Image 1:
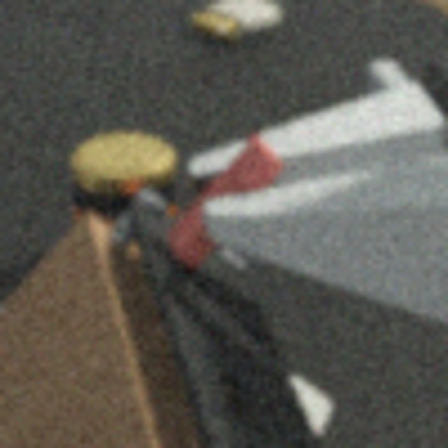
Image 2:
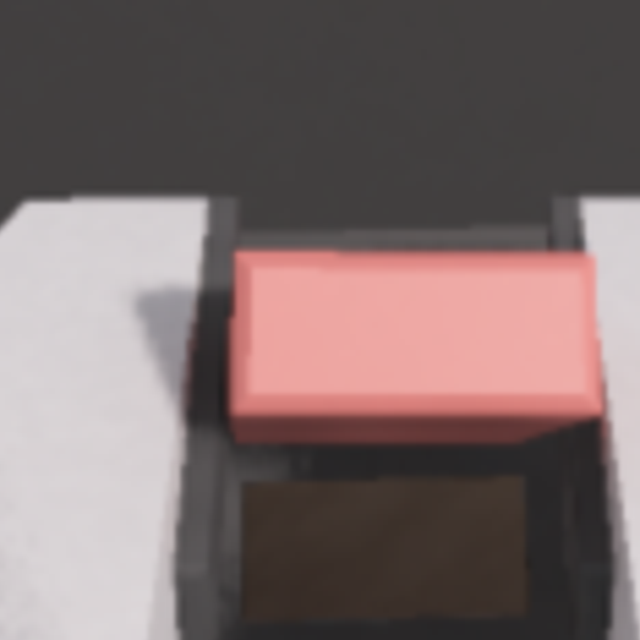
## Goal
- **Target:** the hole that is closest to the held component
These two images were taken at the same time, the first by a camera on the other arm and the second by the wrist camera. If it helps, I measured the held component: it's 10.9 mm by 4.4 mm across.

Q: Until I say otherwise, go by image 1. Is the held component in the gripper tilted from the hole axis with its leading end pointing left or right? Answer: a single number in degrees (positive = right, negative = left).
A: +1
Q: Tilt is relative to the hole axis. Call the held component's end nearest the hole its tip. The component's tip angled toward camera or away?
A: toward
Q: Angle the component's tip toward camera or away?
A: away
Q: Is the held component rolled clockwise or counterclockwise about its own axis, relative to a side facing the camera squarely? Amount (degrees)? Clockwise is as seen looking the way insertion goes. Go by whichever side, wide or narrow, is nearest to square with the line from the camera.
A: Can't tell exactly from this view: probably between 16 deg counterclockwise and 53 deg counterclockwise. A closer look or another angle would help.
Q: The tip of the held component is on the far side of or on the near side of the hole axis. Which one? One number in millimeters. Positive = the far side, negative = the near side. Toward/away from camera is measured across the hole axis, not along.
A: -2.8
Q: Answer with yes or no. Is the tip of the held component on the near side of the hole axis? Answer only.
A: yes
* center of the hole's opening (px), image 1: (194, 279)
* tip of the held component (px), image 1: (179, 253)
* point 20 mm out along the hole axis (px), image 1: (264, 202)
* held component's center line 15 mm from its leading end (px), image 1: (231, 193)
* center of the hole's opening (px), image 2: (384, 548)
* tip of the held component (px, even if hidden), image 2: (374, 381)
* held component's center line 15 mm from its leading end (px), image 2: (396, 355)
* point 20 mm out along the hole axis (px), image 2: (385, 554)
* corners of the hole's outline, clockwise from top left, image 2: (240, 482), (525, 475), (531, 616), (239, 623)
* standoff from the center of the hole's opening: 2.5 mm
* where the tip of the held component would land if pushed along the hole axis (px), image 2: (374, 385)
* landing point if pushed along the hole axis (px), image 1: (171, 263)
